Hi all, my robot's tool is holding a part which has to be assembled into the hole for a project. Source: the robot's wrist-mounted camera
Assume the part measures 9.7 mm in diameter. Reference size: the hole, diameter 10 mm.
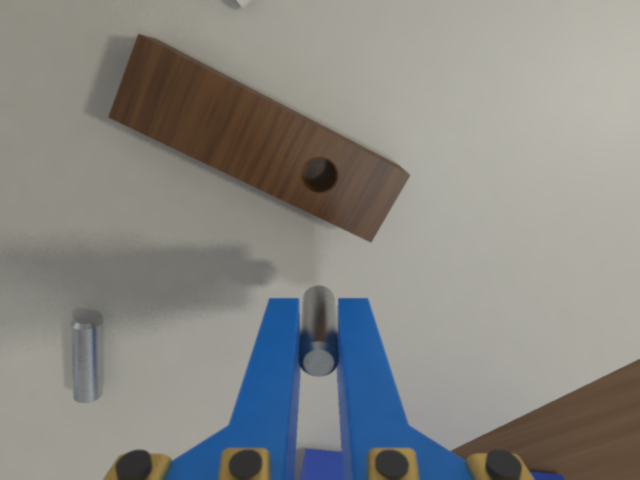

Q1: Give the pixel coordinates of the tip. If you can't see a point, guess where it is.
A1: (318, 298)

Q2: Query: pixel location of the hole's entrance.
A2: (319, 175)

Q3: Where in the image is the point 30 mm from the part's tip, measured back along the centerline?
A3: (318, 357)

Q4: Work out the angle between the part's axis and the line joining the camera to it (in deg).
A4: 27°

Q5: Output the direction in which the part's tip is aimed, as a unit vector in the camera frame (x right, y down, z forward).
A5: [0.00, -0.33, 0.95]

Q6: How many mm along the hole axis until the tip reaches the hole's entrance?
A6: Can't tell exactly when looking along the axis: probably 0 to 13 mm. A side view would settle it.

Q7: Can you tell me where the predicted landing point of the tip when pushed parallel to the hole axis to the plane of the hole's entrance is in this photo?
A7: (317, 288)

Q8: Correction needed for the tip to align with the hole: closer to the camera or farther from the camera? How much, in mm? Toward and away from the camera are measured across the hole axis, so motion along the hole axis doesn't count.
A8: closer, 35.6 mm

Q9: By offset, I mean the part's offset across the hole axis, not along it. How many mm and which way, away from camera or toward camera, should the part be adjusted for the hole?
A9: 35.6 mm toward the camera.

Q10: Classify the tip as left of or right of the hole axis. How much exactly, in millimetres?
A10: left, 5.3 mm

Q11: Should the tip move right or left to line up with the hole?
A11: right

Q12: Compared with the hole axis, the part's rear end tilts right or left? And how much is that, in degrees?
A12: left, 3°
